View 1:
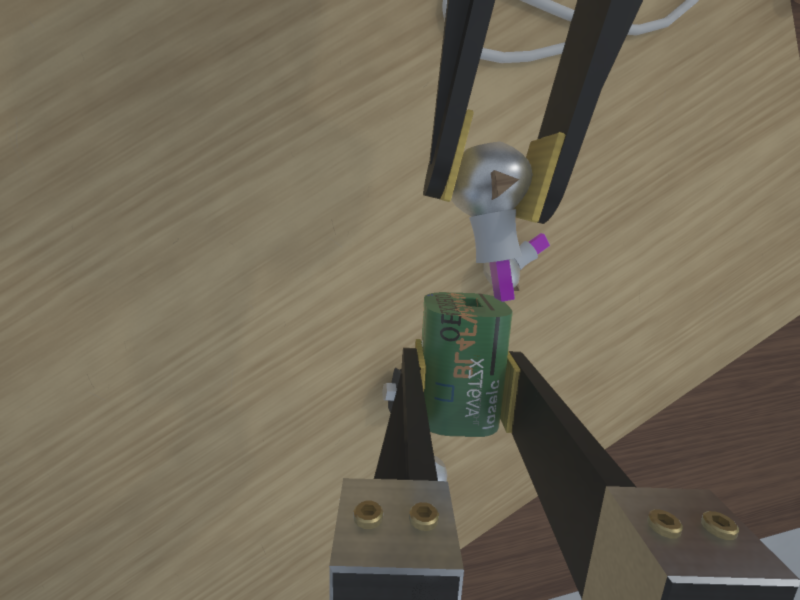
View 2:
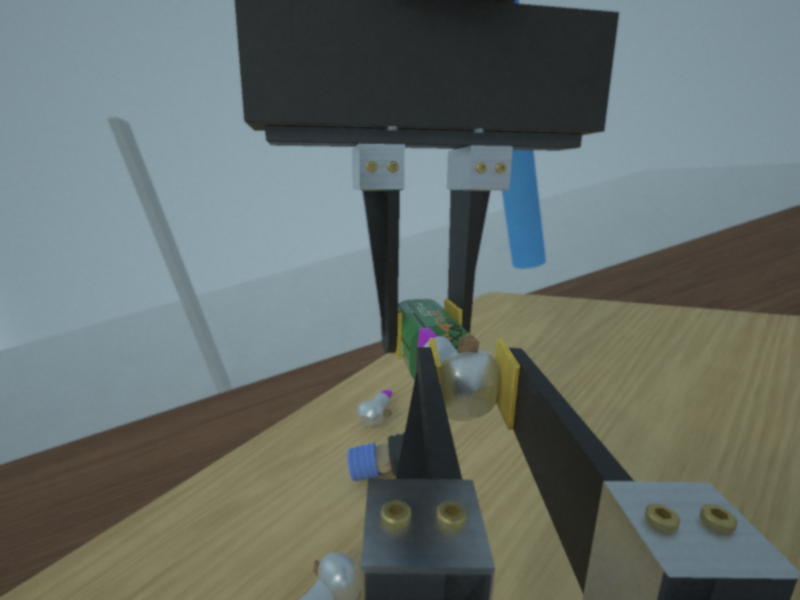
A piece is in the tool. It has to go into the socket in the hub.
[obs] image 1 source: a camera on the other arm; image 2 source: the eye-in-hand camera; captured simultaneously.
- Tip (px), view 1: (504, 298)
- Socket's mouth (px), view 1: (471, 301)
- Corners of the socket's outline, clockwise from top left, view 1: (461, 297), (476, 298), (482, 306), (466, 306)
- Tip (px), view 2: (422, 337)
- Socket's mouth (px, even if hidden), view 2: (434, 359)
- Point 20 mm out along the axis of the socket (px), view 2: (450, 382)
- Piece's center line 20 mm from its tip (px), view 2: (448, 365)
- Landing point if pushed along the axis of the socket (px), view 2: (419, 333)
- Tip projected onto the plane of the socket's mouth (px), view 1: (502, 314)
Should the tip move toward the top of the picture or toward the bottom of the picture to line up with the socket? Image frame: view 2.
Down
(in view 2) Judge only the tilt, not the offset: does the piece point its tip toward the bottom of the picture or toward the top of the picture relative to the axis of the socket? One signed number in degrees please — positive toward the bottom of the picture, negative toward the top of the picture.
-8
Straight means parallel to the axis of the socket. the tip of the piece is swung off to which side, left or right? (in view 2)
left
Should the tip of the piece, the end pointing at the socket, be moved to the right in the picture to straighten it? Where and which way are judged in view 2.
Yes
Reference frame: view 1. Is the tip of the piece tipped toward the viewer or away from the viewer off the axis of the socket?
Toward
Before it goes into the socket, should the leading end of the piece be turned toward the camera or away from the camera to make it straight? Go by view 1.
away
